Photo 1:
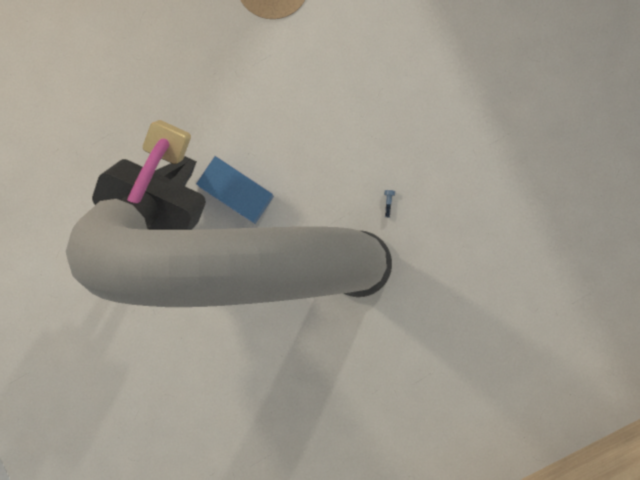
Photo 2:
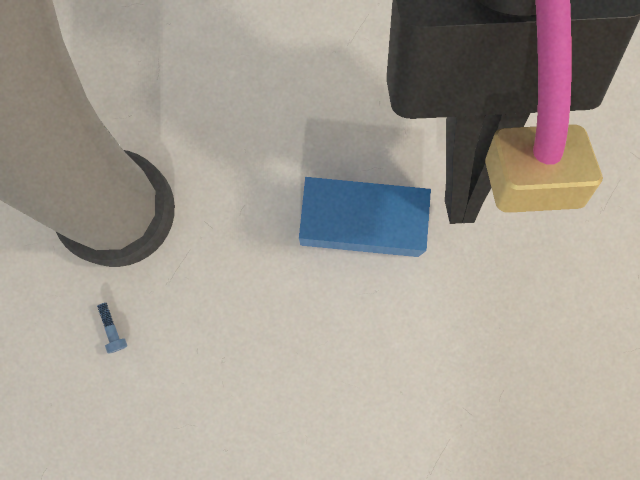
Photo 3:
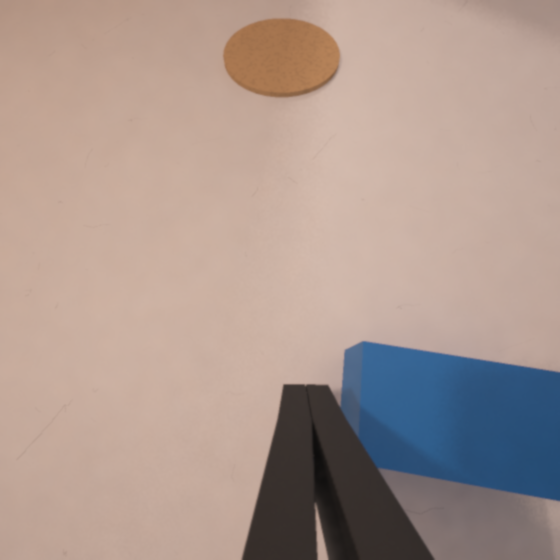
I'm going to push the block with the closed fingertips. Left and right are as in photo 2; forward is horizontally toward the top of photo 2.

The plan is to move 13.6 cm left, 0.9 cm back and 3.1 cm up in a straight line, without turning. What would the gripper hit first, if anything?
The block
